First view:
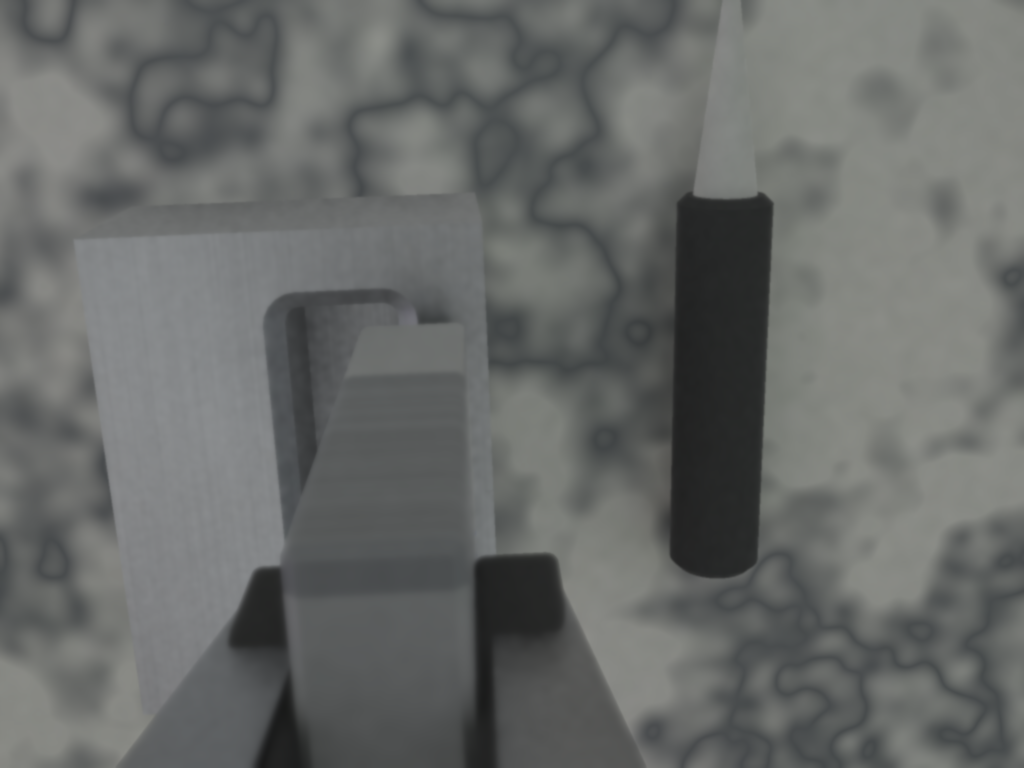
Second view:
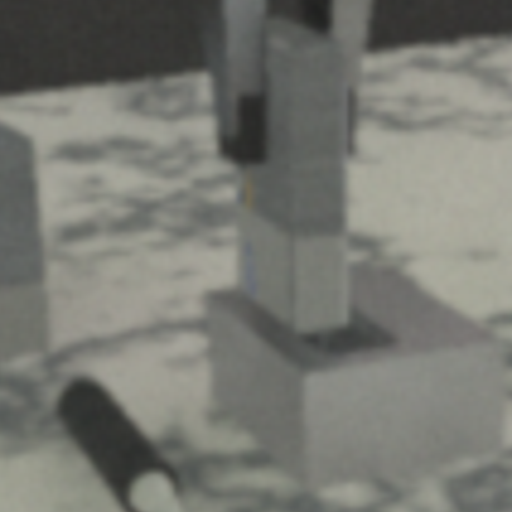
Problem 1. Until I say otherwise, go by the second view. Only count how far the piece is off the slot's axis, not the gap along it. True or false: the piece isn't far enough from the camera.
True

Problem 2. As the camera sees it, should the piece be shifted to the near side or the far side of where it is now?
the far side

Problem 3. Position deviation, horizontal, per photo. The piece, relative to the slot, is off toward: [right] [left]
Left

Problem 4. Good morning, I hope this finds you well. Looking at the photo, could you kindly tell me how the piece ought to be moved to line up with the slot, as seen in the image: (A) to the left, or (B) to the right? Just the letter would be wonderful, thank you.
B
